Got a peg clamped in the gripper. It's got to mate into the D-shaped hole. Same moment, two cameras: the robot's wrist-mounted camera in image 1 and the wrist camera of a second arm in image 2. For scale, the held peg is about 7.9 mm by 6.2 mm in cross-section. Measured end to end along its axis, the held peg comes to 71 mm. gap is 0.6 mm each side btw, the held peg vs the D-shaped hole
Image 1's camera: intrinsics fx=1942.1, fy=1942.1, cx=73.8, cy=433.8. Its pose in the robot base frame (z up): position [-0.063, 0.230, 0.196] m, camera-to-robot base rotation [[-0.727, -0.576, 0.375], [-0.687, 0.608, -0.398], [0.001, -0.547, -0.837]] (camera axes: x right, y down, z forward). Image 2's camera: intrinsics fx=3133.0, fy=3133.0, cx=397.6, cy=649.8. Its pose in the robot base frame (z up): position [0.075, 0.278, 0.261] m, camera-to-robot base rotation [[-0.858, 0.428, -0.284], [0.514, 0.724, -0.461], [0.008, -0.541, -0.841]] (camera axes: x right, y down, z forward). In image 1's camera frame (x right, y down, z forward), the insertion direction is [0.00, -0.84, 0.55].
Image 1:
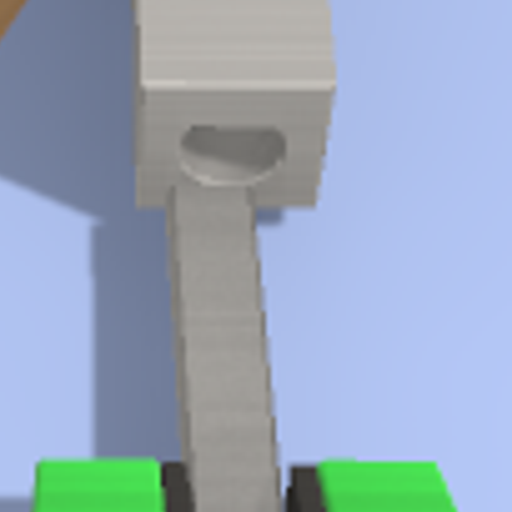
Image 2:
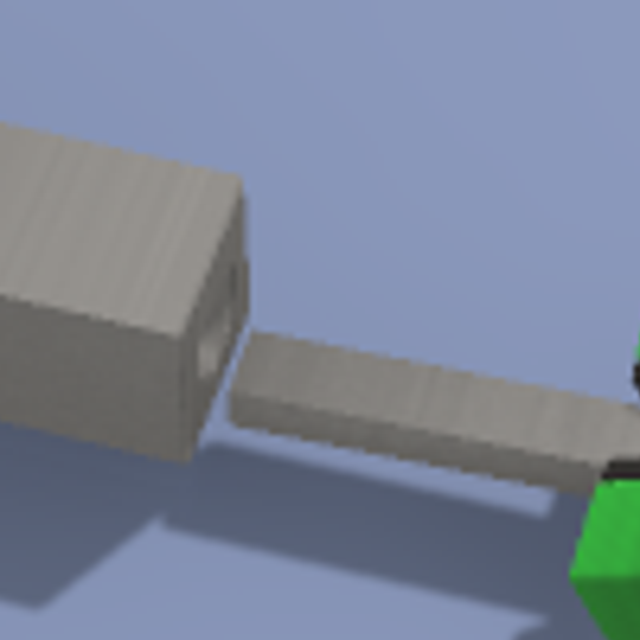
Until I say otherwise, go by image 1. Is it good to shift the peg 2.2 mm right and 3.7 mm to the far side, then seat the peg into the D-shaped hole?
No. That move goes the wrong way. Move the peg 2.2 mm right and 3.7 mm to the near side. Then push it straight in.
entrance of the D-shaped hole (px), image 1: [232, 151]
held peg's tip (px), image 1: [209, 200]
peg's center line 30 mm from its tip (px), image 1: [231, 484]
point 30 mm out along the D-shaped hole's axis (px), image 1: [247, 438]
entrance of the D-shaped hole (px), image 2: [217, 322]
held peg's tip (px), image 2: [241, 377]
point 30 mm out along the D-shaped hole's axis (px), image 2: [585, 408]
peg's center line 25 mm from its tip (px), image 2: [547, 438]
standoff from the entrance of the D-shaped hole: 2.4 mm
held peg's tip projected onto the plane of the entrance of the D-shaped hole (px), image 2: [212, 371]
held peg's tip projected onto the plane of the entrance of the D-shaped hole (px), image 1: [208, 180]
